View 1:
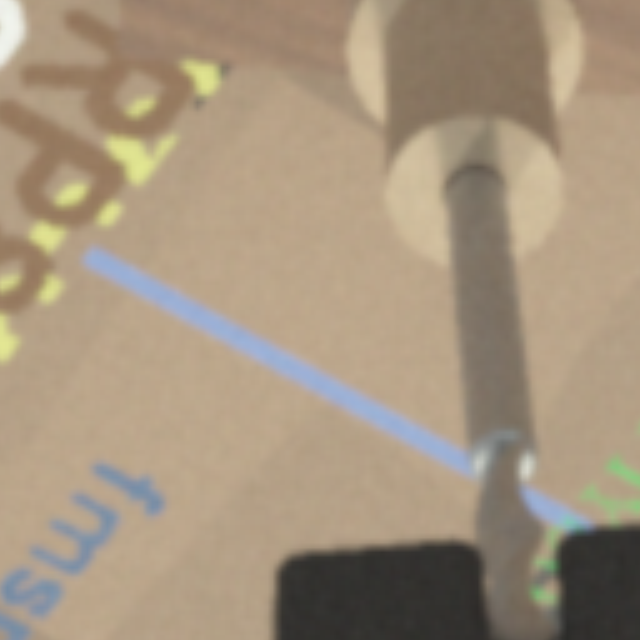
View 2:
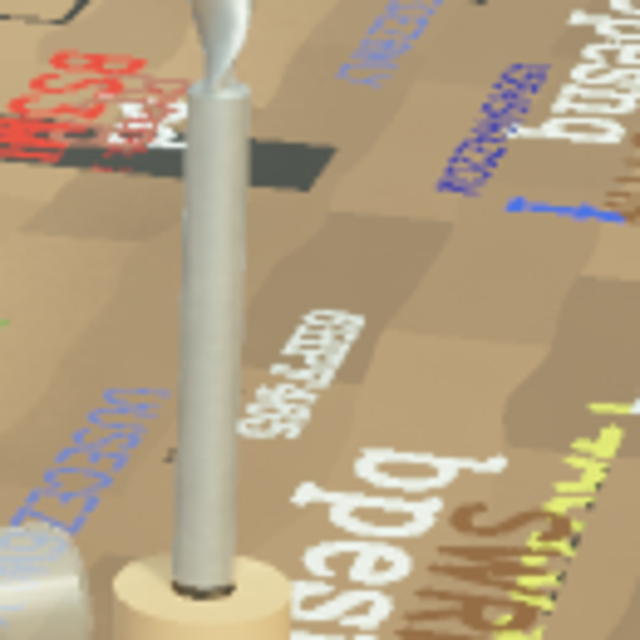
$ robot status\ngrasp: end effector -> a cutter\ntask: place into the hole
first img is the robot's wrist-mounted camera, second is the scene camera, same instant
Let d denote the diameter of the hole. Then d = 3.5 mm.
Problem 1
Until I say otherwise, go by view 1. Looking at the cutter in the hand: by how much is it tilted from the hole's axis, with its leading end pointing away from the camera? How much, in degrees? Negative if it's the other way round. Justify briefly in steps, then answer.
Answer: If it were straight, the cutter would be seen about 31° from end-on
It's seen about 28° from end-on
Its back end leans 31 - 28 = 3° nearer to the camera, so its leading end points further from the camera
=> 3
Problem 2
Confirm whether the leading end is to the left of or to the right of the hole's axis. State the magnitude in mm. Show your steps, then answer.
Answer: Leading end at x=475, y=194, hole at x=474, y=193
Gap along the axis ≈ 0.2 mm
Pushed straight in, it lands at x=475, y=191
Its miss has a component of 0.6 px to the right
Scale that way ≈ 18.82 px/mm
Offset = 0.6 / 18.82 = 0.0 mm
=> 0.0 mm
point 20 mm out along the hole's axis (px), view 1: x=488, y=404
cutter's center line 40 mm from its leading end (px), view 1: x=520, y=624
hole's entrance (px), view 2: x=203, y=587
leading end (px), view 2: x=203, y=582
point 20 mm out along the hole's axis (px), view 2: x=217, y=230
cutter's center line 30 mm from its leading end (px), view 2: x=221, y=27
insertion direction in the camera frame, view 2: [0.01, 0.92, 0.39]
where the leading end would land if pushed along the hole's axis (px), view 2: x=202, y=586
